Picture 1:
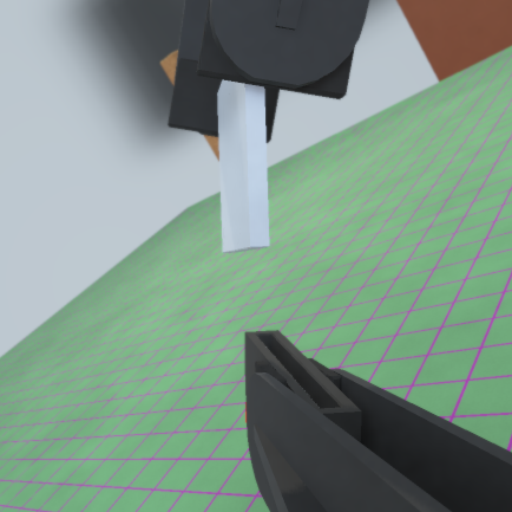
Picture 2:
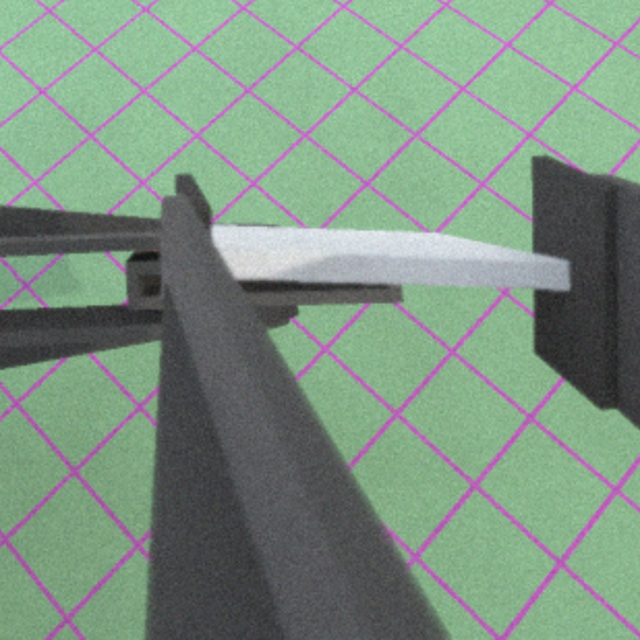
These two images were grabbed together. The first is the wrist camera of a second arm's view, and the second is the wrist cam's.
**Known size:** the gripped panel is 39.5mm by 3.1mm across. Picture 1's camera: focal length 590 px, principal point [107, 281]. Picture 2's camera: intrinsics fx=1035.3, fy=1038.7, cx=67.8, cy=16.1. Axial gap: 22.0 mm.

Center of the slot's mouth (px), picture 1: [292, 364]
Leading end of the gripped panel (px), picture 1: [242, 250]
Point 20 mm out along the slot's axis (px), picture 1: [293, 262]
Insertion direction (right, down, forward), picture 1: [0.05, 0.98, 0.21]
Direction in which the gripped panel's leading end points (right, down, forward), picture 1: [0.04, 1.00, 0.02]
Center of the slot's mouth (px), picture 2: [261, 281]
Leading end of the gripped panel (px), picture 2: [300, 239]
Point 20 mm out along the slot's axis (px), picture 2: [268, 298]
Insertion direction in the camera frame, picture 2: [0.14, 0.13, 0.98]
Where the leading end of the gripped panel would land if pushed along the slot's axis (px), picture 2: [289, 228]
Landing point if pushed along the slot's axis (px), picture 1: [242, 357]
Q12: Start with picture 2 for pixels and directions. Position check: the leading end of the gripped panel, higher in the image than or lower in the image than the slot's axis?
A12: Higher
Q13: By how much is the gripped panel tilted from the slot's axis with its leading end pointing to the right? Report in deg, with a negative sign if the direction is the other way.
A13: -11
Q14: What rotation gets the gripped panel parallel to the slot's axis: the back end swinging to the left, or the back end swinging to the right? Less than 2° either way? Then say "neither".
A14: Left
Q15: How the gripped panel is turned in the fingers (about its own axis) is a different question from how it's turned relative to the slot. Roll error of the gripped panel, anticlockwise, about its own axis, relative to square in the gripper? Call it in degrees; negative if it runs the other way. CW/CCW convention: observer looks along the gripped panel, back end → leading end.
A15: -5
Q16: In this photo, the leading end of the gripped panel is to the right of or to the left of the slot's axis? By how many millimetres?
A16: Right, 5 mm
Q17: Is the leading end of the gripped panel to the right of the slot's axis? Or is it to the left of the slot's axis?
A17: Right
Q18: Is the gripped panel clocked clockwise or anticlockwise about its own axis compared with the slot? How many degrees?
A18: Clockwise, 5°
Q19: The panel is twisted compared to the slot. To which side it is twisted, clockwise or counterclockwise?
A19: Clockwise
